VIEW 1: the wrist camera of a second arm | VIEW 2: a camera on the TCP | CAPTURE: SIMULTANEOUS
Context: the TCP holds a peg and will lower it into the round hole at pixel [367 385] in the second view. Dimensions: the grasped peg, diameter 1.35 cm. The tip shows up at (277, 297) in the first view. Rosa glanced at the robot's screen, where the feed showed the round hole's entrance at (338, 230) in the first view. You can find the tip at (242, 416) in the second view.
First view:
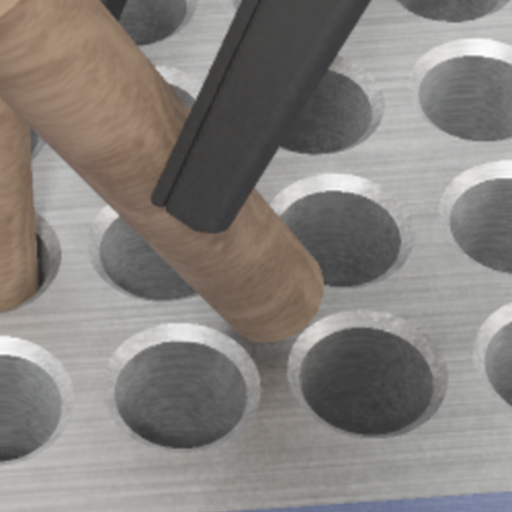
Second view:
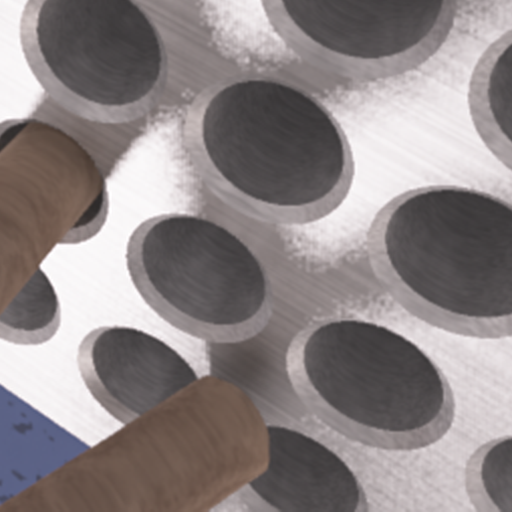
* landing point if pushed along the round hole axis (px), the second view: (252, 397)
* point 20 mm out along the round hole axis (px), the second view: (317, 509)
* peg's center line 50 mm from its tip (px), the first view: (128, 135)
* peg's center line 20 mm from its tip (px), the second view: (119, 498)
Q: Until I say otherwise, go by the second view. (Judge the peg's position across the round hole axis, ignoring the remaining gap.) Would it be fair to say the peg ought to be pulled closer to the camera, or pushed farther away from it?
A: pulled
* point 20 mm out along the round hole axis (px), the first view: (352, 127)
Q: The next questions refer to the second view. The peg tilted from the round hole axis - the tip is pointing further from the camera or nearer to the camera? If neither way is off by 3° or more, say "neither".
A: nearer
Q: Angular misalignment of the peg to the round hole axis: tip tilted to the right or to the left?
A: right
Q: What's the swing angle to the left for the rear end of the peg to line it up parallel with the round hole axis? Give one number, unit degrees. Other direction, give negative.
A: -25
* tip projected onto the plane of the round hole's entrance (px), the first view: (275, 314)
